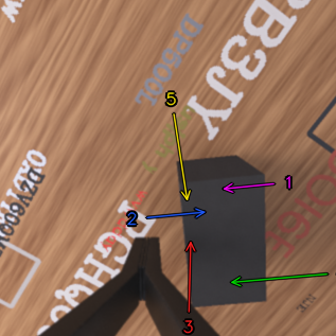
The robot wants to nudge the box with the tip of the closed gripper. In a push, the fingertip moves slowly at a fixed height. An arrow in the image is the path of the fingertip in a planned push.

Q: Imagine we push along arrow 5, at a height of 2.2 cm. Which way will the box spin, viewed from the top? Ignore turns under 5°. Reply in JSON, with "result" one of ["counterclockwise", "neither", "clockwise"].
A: {"result": "counterclockwise"}
